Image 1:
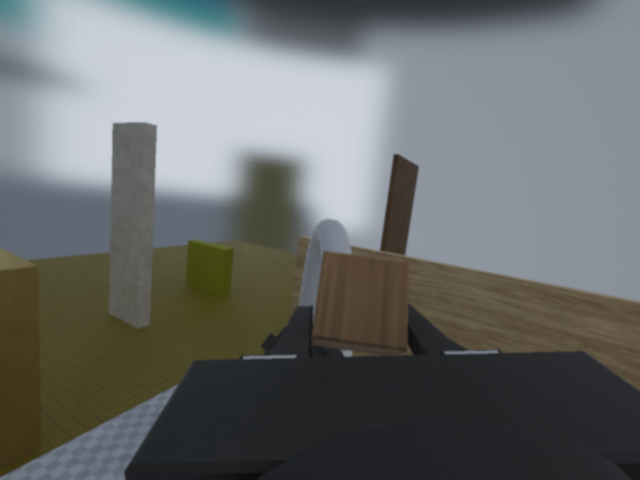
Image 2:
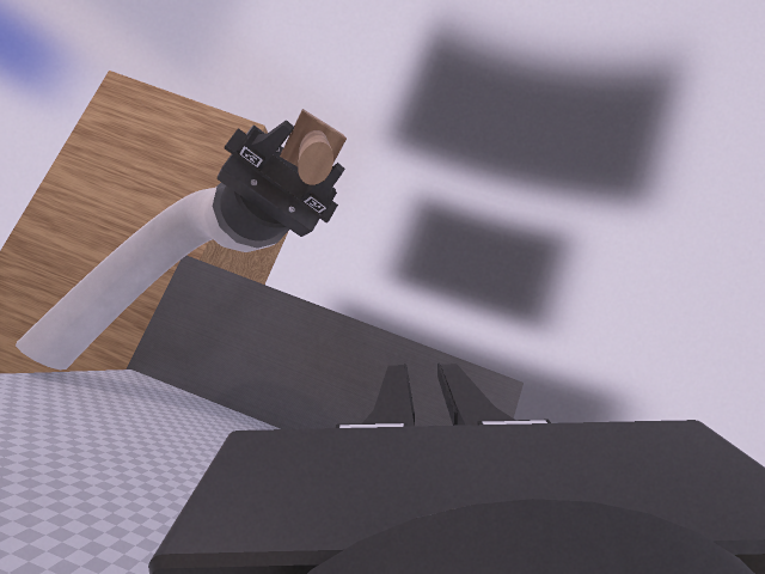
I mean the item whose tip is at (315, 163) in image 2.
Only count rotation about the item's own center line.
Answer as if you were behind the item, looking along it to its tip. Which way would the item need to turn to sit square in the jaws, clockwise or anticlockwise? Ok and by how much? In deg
Anticlockwise, 9 deg
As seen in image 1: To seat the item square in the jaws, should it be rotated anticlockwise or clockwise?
Anticlockwise
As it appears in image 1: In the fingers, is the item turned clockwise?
Yes
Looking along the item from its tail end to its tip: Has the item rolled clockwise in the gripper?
Yes
